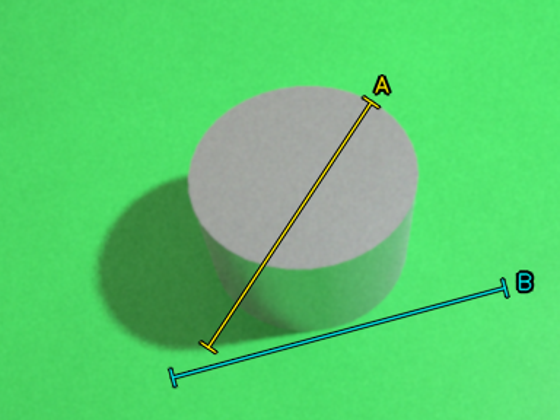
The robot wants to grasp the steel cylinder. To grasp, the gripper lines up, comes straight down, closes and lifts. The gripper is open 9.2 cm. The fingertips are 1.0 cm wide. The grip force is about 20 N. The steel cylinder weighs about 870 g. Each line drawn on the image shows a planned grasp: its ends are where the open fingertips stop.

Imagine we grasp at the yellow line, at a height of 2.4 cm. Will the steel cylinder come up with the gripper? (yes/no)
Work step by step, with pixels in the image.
Open fingertips: (208, 347) and (371, 102)
Way in: clear.
The fingers overlap it by 1.4 cm from their tips.
Width at the pads: 6.1 cm
Once gripped, the pads press on it head-on.
Weight: about 870 g
Center of mass: (306, 206), 0.1 cm horizontally from the middle of where it's gripped
The pads can hold that.
Answer: yes
